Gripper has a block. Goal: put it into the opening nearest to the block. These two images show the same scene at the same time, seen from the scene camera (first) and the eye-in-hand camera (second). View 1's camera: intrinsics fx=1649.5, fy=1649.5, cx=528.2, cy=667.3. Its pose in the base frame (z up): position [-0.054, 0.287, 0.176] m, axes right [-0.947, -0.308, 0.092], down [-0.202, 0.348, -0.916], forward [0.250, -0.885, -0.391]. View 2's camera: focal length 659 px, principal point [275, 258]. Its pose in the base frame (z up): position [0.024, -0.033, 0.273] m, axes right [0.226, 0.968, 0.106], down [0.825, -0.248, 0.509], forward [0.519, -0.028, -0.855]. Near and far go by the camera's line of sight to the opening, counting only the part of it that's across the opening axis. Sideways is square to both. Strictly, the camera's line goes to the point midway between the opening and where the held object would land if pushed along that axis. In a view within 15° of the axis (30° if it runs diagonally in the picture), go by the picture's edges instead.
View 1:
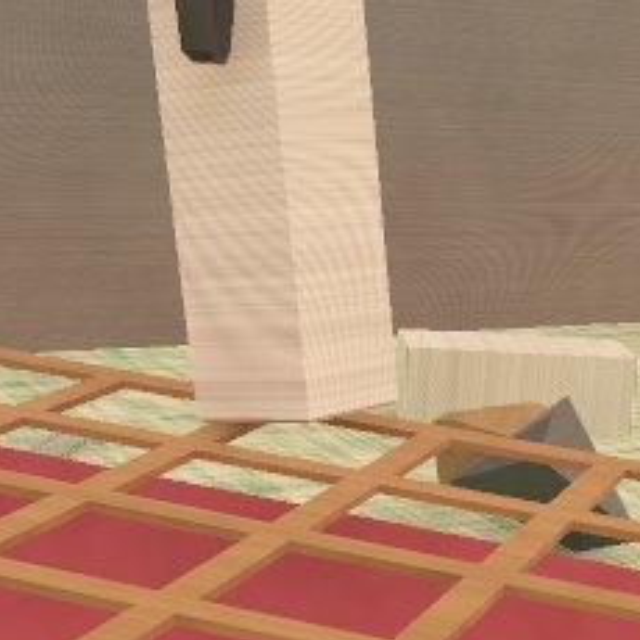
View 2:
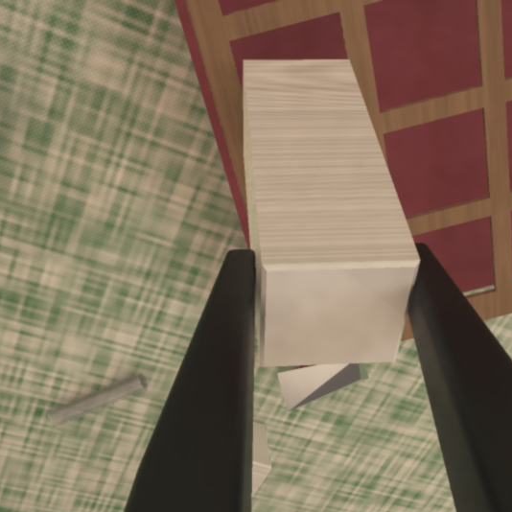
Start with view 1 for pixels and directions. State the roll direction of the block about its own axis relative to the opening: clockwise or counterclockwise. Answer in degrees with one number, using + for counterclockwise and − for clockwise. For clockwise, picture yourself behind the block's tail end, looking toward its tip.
-14

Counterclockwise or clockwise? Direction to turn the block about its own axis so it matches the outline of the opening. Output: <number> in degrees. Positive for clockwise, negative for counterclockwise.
-14

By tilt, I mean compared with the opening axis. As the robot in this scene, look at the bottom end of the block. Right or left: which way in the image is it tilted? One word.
right

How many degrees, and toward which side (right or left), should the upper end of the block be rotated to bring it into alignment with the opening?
8° to the right

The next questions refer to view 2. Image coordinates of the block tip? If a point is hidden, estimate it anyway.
[293, 105]

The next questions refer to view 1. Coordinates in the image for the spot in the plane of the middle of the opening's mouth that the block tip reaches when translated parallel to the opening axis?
[299, 430]

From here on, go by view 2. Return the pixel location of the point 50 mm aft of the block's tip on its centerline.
[313, 211]

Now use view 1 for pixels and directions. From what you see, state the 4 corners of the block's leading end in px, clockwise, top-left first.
[204, 422], [291, 403], [392, 404], [309, 423]

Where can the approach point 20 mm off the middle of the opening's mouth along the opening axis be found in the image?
[323, 341]

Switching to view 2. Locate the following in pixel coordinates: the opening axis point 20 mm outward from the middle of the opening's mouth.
[306, 102]

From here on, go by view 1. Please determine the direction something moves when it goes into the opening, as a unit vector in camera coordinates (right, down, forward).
[-0.09, 0.92, 0.39]

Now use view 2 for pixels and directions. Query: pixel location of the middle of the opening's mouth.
[296, 81]

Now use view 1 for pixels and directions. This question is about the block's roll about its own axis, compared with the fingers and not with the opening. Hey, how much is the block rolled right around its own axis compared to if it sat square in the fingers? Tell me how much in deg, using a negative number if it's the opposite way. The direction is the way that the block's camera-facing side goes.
-4

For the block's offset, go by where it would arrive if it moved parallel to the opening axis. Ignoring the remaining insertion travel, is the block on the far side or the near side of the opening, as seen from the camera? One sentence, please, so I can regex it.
It is on the far side.

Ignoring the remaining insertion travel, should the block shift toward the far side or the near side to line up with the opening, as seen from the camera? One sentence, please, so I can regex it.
It should shift toward the near side.

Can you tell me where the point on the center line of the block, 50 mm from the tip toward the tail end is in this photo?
[273, 164]

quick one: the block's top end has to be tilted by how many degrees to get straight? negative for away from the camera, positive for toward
+8°

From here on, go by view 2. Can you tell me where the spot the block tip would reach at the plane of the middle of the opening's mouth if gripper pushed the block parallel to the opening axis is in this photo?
[292, 102]

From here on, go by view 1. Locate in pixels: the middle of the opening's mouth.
[318, 437]

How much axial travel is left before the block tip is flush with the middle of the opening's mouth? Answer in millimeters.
3.6 mm

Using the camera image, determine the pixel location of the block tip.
[299, 413]
